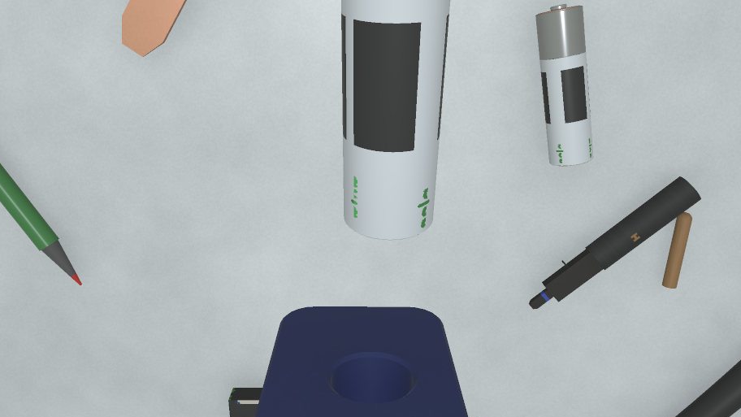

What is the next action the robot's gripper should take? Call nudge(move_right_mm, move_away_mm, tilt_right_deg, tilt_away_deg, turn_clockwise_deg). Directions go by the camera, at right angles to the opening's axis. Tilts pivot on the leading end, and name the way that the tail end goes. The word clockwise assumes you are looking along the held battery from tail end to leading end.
nudge(-2.4, 0.1, -1, 12, 0)
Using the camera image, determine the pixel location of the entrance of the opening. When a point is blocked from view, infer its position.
[371, 375]
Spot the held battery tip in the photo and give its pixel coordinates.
[388, 218]
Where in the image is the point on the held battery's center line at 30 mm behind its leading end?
[394, 25]
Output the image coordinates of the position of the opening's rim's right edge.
[413, 376]
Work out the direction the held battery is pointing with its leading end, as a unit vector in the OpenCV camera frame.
[0.01, 0.85, 0.53]
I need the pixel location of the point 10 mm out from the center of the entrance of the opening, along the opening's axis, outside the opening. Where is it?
[372, 326]
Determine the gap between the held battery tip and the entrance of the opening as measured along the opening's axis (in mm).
29.7 mm
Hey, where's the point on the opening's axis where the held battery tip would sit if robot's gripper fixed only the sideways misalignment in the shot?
[373, 217]
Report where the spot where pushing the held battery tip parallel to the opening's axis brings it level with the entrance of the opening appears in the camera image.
[385, 376]
